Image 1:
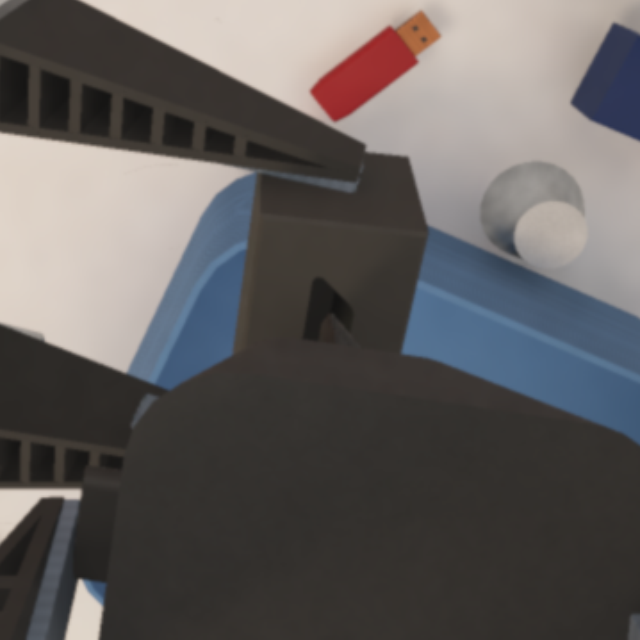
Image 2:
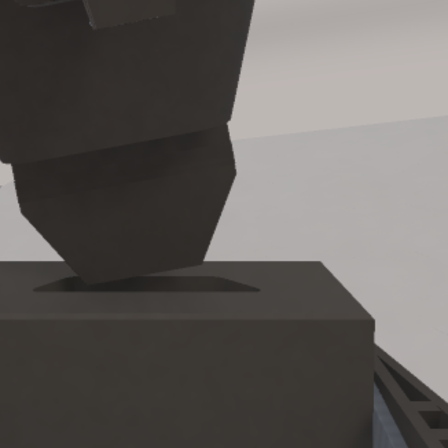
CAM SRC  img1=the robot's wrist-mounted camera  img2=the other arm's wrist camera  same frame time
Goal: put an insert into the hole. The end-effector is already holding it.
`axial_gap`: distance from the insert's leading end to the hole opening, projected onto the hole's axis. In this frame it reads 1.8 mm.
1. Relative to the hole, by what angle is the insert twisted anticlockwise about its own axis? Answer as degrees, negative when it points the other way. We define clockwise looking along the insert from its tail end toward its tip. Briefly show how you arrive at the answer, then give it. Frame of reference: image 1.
Across its tip, its midline runs from (312, 373) to (332, 376)
Matched to the hole, that would run from (312, 373) to (332, 375)
So it's rolled about 2° clockwise
Answer: -2
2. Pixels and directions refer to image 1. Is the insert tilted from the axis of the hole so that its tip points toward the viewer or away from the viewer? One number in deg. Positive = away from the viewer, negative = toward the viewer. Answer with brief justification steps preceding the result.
If it were straight, the insert would be seen about 40° from end-on
It's seen about 29° from end-on
Its tail end leans 40 - 29 = 11° toward the viewer, so its tip points away from the viewer
Answer: 11
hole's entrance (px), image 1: (320, 367)
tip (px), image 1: (322, 374)
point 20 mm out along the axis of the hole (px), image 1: (327, 464)
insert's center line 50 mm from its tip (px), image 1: (358, 613)
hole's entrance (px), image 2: (145, 284)
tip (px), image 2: (143, 271)
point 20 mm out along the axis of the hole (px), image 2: (145, 149)
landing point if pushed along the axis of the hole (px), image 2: (143, 283)
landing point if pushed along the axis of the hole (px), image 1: (321, 367)
